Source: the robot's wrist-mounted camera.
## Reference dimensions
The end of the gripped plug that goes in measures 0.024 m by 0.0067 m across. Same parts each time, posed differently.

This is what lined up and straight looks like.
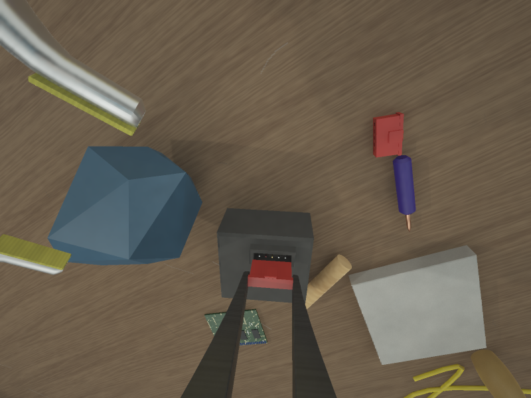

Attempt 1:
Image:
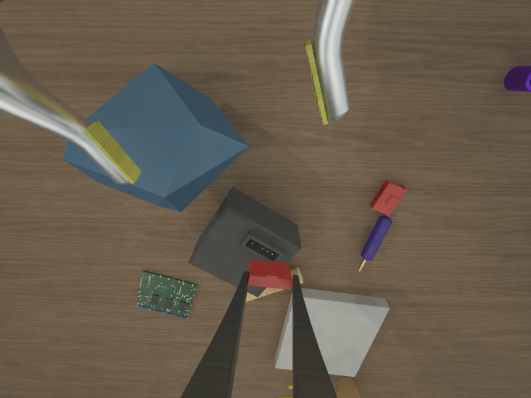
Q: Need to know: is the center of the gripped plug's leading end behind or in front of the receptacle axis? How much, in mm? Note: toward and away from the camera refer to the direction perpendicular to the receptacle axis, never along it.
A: In front, 3.9 mm
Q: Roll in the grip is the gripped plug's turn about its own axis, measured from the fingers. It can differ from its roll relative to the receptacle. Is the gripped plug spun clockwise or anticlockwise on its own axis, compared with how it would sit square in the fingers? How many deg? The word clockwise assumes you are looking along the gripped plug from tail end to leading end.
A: Clockwise, 10.0 deg

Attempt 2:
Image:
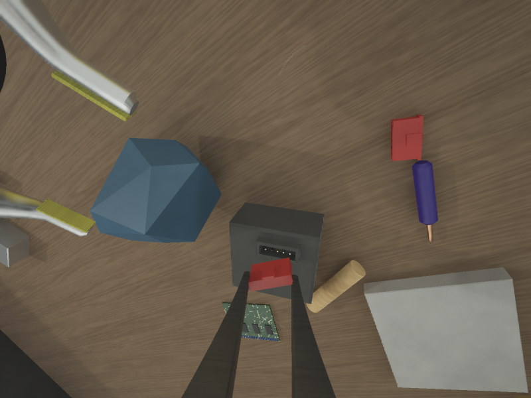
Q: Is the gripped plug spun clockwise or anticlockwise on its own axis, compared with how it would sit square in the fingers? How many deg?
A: Anticlockwise, 18.5 deg

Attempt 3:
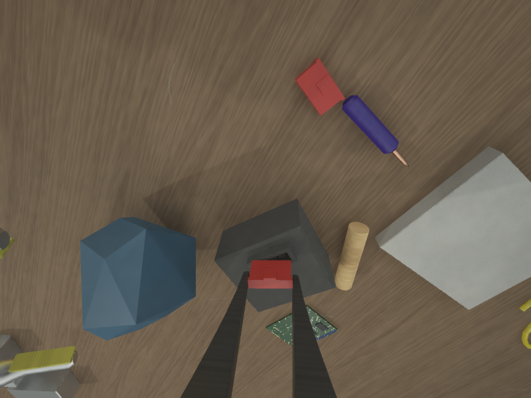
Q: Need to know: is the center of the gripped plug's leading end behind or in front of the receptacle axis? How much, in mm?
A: In front, 0.2 mm
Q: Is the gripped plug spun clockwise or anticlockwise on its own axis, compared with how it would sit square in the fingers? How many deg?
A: Anticlockwise, 5.3 deg

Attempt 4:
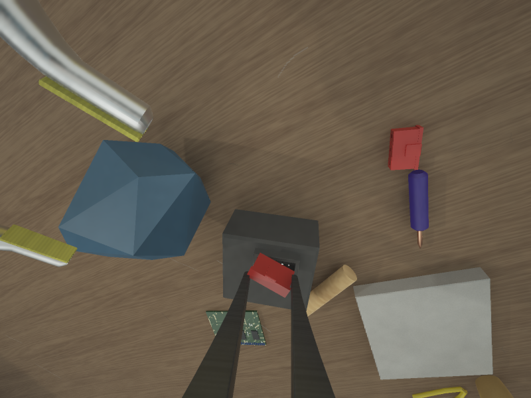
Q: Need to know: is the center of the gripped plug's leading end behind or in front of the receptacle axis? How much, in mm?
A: In front, 2.6 mm
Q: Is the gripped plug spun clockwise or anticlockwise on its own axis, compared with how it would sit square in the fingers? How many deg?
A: Clockwise, 21.0 deg

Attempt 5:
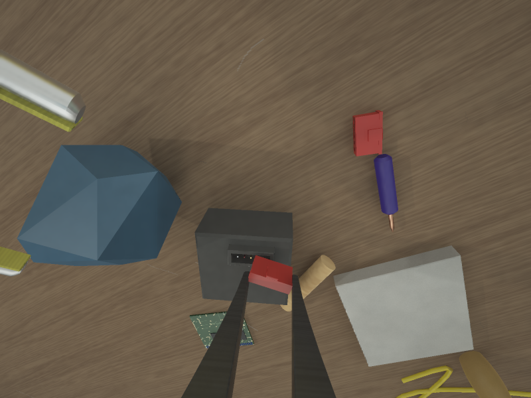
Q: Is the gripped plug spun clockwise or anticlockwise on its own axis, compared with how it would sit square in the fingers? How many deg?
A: Clockwise, 15.8 deg

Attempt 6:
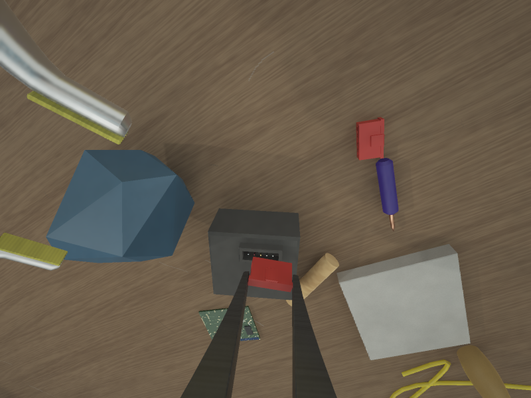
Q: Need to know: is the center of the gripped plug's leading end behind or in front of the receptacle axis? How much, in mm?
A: In front, 6.8 mm
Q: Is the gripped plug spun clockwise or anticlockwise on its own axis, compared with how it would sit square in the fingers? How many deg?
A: Clockwise, 9.7 deg
